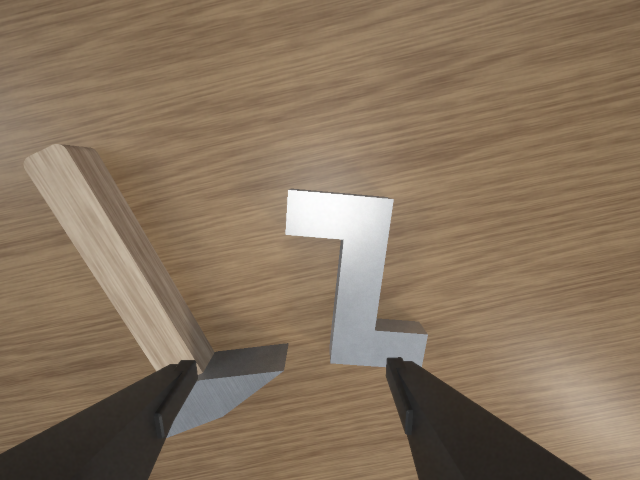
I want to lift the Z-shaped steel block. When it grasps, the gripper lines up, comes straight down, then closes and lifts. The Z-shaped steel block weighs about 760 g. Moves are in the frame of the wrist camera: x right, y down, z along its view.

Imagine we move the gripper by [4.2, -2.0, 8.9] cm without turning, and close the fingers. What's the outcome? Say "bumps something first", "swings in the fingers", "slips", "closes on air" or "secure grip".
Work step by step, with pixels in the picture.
Open fingertips: [315, 280] and [417, 279]
Their height above the table: 1.3 cm
Way in: clear.
The fingers overlap it by 0.5 cm from their tips.
Width at the pads: 2.8 cm
Once gripped, the pads press on it about 5° from head-on.
Weight: about 760 g
Center of mass: [358, 281], 0.4 cm horizontally from the middle of where it's gripped
The pads can hold that.
Answer: secure grip
